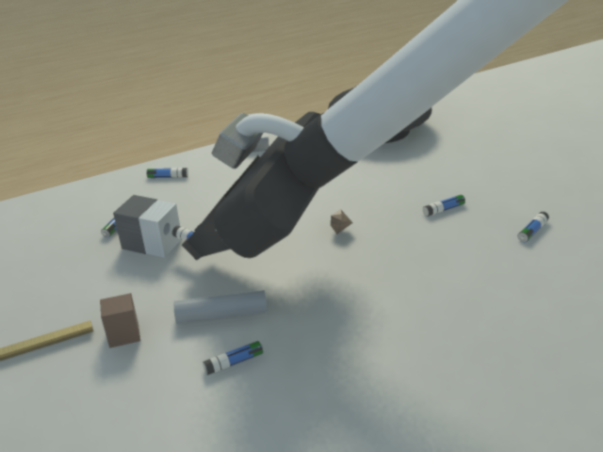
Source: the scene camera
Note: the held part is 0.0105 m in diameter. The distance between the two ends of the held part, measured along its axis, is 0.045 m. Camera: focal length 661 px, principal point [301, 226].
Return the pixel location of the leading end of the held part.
[175, 231]

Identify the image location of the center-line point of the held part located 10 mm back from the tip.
[184, 234]

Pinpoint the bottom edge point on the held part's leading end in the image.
[174, 236]

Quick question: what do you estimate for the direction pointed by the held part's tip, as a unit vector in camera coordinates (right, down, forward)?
[-0.83, -0.28, 0.48]

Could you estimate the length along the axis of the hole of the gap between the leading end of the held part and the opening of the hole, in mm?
9.3

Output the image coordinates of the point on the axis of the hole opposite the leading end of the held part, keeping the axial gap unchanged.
[175, 230]

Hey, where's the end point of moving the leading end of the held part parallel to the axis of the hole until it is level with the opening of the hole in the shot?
[166, 229]

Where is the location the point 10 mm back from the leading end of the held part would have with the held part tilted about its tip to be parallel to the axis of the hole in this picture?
[185, 233]

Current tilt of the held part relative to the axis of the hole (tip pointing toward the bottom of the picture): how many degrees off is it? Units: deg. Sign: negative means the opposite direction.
-7

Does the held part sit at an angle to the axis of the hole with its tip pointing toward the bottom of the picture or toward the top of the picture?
up

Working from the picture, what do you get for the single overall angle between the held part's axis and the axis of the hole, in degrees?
12

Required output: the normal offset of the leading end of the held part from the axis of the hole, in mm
0.1
